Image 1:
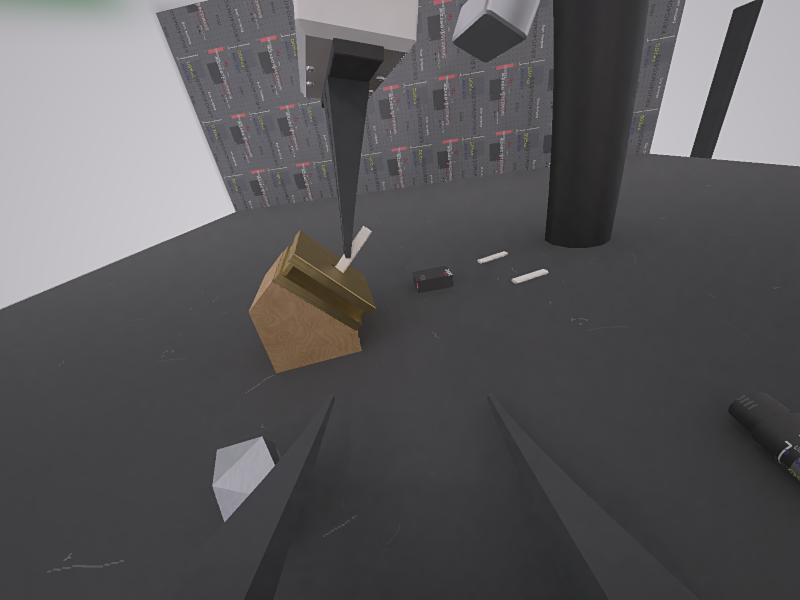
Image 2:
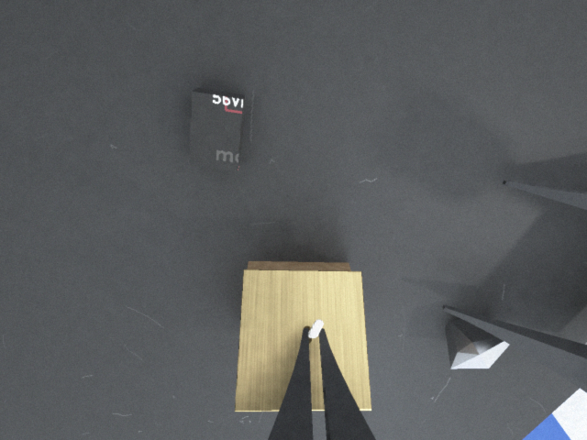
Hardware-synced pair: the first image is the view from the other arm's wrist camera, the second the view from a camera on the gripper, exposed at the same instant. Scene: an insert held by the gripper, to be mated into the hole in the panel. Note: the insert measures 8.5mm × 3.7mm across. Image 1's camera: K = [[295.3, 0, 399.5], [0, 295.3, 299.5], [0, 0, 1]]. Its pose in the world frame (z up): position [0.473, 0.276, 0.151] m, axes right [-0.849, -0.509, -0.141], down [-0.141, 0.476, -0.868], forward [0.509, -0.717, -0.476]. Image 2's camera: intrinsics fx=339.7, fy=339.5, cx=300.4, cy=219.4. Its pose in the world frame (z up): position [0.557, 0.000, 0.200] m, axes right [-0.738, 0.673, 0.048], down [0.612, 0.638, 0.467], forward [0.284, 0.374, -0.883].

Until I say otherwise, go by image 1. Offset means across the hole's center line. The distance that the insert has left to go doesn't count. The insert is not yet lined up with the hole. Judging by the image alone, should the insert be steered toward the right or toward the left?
Toward the left
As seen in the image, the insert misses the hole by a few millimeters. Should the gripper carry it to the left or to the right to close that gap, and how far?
To the left, 3.1 mm
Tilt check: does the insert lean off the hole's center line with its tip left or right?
Right
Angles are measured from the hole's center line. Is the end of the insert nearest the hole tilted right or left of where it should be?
right
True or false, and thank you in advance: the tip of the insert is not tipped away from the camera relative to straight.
True
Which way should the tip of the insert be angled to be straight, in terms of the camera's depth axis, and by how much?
Away from the camera, 3.2°
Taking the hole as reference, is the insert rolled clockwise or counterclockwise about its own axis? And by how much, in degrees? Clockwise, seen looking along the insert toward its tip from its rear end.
29.0 deg clockwise
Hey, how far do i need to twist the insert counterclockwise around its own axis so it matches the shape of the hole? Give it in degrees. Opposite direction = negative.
+29.0
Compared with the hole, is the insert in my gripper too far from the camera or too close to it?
It's too close to the camera.
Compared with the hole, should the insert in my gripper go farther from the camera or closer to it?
It should go farther from the camera.
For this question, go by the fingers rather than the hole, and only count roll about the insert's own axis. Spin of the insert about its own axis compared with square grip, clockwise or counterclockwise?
Clockwise
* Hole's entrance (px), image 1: (336, 267)
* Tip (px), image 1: (339, 269)
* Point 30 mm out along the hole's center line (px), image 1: (358, 239)
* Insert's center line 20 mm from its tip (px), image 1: (353, 250)
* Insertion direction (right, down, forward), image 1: [-0.65, 0.73, 0.20]
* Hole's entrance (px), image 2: (307, 334)
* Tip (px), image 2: (313, 330)
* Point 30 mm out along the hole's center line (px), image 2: (313, 330)
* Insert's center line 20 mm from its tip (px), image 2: (314, 329)
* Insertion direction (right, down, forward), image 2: [-0.07, 0.38, 0.92]
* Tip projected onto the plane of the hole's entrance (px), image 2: (313, 330)
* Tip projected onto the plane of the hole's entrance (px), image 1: (338, 270)
